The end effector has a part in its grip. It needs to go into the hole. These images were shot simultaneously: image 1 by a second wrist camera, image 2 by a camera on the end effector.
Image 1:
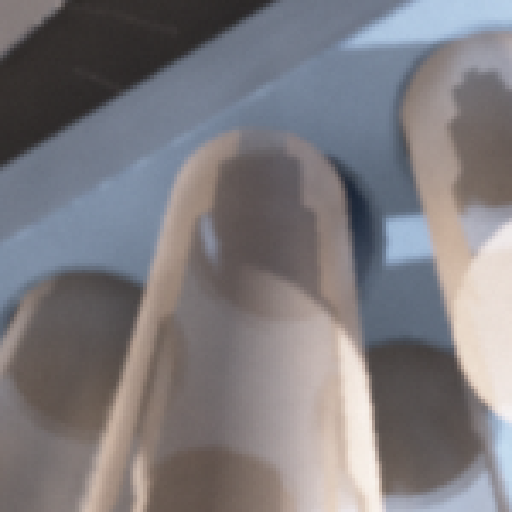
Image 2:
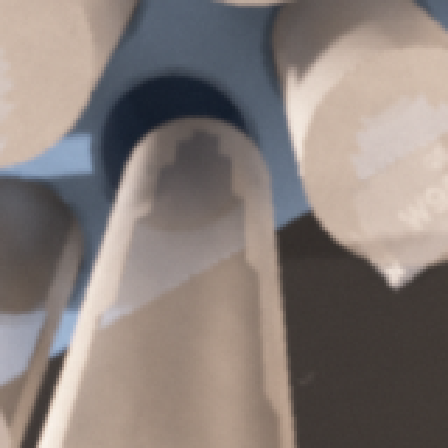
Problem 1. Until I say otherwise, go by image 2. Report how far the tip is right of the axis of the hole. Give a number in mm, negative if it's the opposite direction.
4.7

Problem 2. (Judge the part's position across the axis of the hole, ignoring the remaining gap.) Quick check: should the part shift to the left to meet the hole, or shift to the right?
It should shift to the left.

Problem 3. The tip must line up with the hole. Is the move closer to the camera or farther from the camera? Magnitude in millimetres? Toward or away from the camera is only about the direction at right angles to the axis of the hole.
closer, 5.5 mm

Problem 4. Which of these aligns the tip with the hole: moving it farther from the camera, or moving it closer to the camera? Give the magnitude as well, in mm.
closer, 5.5 mm

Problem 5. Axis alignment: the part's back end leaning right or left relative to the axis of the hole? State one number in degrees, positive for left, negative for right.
0
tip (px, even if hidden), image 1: [258, 210]
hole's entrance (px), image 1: [286, 243]
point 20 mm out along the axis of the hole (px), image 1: [284, 292]
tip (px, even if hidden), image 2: [197, 186]
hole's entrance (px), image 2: [174, 151]
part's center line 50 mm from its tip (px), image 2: [186, 292]
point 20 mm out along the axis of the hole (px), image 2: [170, 182]
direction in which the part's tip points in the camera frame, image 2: [0.01, -0.33, 0.95]
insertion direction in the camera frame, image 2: [0.00, -0.32, 0.95]
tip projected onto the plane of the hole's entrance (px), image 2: [197, 183]
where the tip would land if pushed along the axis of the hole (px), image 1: [259, 205]

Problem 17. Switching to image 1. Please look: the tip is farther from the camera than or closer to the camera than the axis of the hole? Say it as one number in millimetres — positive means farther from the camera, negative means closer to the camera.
-5.7

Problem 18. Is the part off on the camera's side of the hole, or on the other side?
the camera's side
